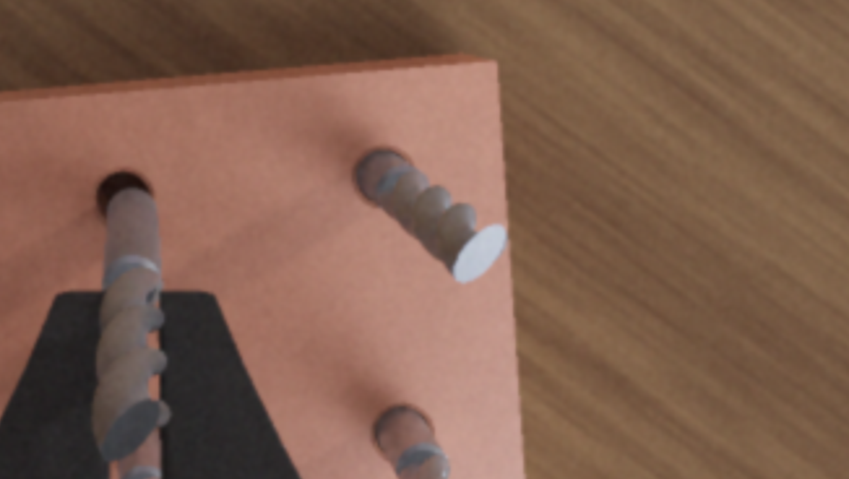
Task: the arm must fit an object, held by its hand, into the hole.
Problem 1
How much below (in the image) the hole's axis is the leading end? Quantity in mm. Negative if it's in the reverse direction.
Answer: 1
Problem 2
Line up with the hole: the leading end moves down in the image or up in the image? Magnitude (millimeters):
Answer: 1 mm up
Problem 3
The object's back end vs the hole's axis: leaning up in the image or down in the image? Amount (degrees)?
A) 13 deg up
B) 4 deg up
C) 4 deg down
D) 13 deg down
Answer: C
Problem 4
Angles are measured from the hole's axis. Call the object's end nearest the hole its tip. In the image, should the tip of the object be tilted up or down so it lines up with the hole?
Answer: down
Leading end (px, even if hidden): [132, 212]
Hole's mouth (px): [122, 198]
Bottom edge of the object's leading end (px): [132, 232]
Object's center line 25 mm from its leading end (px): [132, 279]
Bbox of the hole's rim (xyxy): [95, 171, 150, 226]
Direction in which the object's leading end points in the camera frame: [0.00, -0.16, 0.99]
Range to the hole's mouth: 15.8 cm
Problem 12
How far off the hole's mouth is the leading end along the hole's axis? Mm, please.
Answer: Can't tell exactly from nearly end-on: probably 0 to 12 mm. A side view would settle it.
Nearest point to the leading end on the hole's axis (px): [122, 199]
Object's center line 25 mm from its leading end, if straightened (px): [130, 255]
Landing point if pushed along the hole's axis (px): [132, 212]
